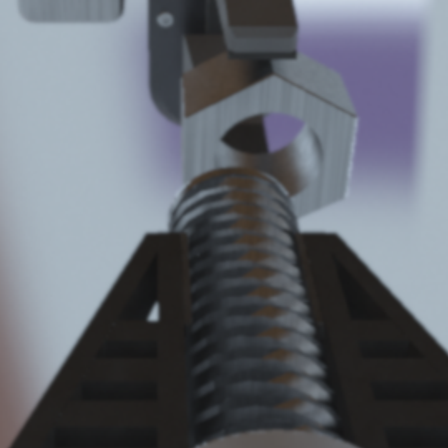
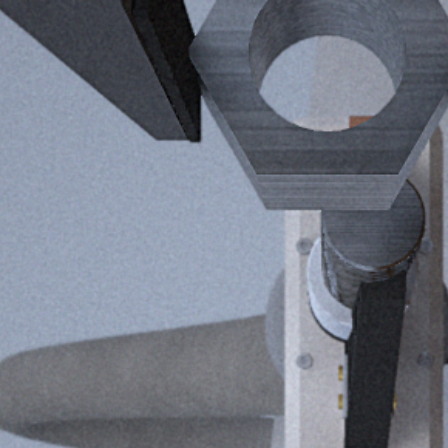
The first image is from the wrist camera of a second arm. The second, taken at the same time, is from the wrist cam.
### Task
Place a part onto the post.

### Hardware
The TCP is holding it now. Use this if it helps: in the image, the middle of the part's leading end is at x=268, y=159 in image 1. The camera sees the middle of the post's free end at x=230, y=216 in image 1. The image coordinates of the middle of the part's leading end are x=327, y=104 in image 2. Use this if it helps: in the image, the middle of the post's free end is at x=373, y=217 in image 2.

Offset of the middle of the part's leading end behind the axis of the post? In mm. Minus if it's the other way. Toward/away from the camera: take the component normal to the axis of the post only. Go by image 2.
+8.9
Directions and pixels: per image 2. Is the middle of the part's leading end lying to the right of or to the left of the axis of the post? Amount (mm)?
9.4 mm left
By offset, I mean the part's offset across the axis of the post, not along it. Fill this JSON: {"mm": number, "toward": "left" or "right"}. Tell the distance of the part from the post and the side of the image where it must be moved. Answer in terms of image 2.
{"mm": 9.4, "toward": "right"}
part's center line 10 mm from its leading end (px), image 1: x=262, y=130
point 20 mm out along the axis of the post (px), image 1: x=221, y=144
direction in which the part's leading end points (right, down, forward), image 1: [0.00, 0.46, -0.89]
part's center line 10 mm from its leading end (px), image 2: x=327, y=75
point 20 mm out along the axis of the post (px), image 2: x=380, y=184
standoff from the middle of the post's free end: 27.9 mm
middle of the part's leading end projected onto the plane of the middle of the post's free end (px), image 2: x=327, y=165
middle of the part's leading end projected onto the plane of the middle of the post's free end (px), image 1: x=289, y=258
